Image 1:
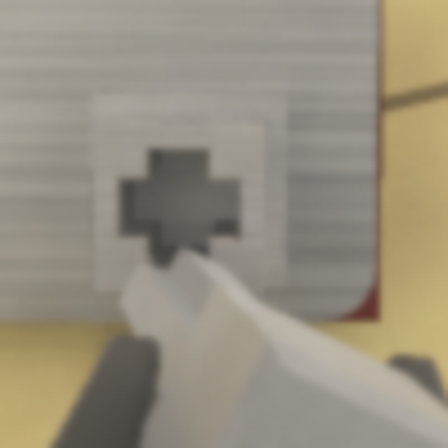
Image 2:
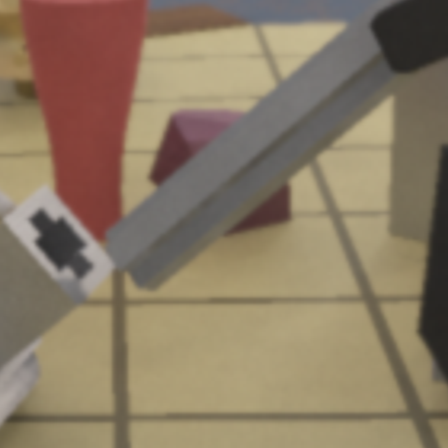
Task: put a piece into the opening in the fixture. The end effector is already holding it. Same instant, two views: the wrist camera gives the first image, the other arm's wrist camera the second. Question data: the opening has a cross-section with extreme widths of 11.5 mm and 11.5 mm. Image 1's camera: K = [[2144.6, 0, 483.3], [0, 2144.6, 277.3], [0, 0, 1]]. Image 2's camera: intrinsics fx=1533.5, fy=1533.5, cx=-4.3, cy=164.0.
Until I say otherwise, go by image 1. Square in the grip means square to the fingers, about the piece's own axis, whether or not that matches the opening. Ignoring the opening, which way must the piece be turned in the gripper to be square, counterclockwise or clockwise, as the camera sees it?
It must be turned counterclockwise in the gripper.
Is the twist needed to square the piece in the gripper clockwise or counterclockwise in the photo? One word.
counterclockwise
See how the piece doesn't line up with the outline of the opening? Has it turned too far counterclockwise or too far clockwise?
clockwise
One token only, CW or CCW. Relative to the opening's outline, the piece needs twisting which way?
CCW
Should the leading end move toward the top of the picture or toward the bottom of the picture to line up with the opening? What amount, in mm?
up, 8.4 mm
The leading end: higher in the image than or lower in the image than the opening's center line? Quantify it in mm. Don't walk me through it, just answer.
lower, 8.4 mm
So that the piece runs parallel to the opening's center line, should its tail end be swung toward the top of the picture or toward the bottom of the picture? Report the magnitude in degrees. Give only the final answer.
0 degrees
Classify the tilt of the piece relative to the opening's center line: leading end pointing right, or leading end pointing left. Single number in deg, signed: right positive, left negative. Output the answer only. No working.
-8
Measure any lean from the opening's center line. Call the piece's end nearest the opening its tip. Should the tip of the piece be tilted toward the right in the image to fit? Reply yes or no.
yes
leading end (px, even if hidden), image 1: [177, 303]
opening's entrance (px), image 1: [178, 208]
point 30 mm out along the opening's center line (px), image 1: [158, 243]
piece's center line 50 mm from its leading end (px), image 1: [241, 392]
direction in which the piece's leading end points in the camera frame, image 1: [-0.23, -0.12, 0.97]
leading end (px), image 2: [127, 264]
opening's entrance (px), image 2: [61, 243]
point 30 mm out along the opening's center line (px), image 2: [207, 120]
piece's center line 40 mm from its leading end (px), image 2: [341, 84]
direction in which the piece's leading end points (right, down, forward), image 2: [-0.69, 0.63, 0.36]
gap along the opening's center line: 5.9 mm
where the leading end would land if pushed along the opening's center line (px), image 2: [99, 286]
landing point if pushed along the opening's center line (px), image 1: [180, 295]
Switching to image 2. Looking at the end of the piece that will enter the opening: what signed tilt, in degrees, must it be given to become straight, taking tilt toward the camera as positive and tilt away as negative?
-8°
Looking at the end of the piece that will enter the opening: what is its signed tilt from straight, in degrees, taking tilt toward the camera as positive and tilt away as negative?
8°
